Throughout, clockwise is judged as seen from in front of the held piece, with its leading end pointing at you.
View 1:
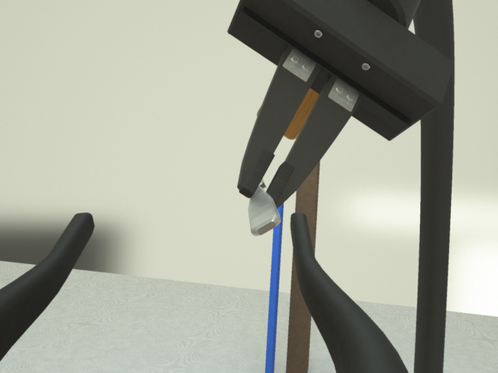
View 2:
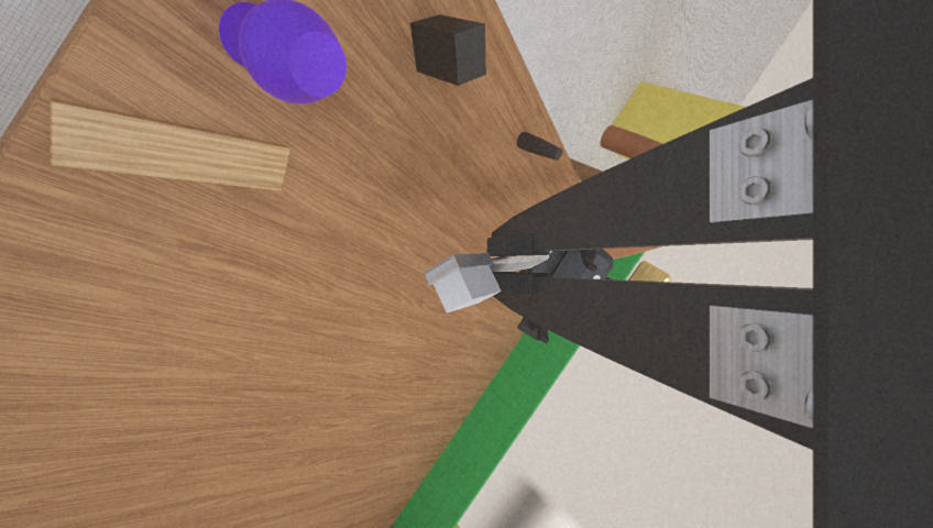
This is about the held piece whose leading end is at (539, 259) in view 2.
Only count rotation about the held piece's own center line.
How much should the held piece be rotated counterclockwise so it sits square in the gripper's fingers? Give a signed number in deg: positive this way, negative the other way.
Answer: +27
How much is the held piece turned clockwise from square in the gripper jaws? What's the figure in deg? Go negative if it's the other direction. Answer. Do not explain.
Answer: +27
